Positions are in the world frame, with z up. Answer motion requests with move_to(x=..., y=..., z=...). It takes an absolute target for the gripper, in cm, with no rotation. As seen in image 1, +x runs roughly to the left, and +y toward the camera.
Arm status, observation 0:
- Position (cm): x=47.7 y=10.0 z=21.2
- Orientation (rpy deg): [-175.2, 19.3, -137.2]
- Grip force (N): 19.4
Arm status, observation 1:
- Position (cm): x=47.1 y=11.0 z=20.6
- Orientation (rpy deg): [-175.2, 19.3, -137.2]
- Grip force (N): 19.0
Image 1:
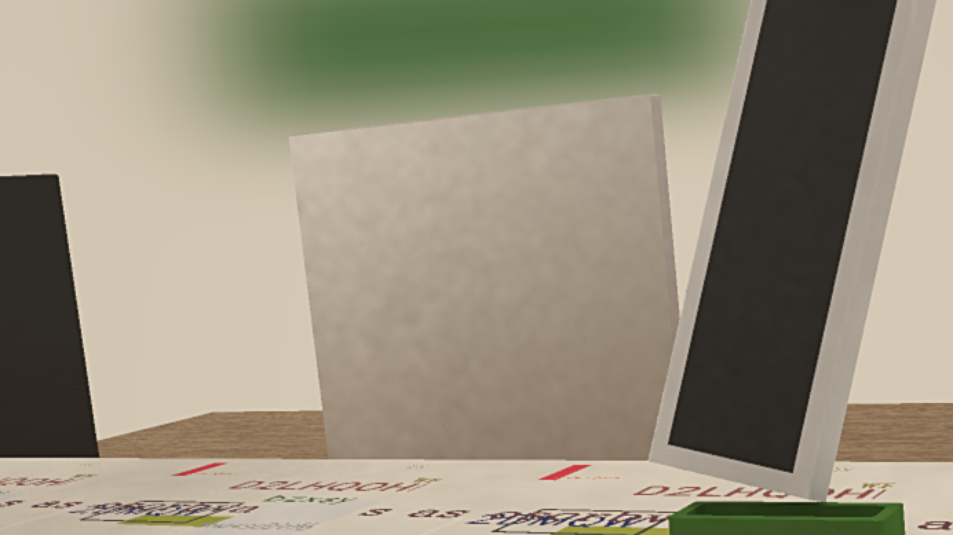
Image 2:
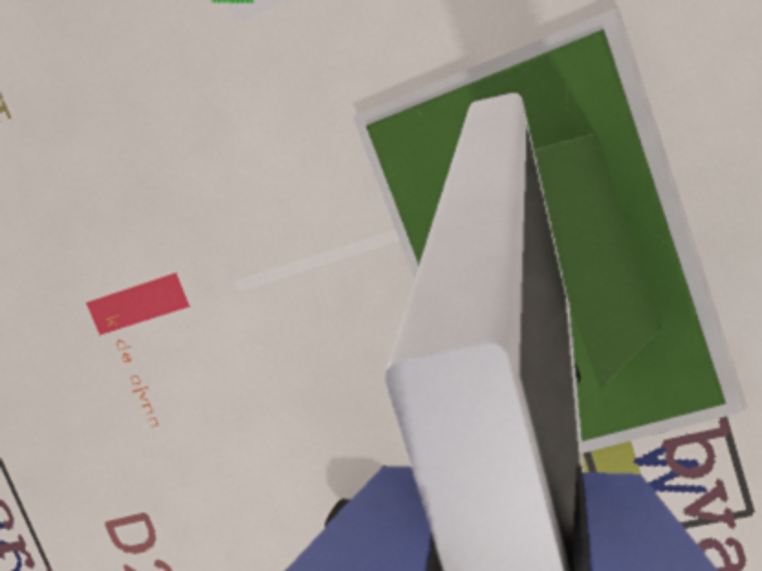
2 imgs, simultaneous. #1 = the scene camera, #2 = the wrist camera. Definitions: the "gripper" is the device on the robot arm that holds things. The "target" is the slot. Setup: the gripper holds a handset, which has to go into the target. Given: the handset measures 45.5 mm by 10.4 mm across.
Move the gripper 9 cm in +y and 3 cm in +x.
move_to(x=50.1, y=20.0, z=20.6)
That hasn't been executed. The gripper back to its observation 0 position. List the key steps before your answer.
Now at x=47.1 y=11.0 z=20.6
Move by x=0.6 y=-1.0 z=0.6
x: 47.1 + 0.6 = 47.7
y: 11.0 - 1.0 = 10.0
z: 20.6 + 0.6 = 21.2
Answer: move_to(x=47.7, y=10.0, z=21.2)
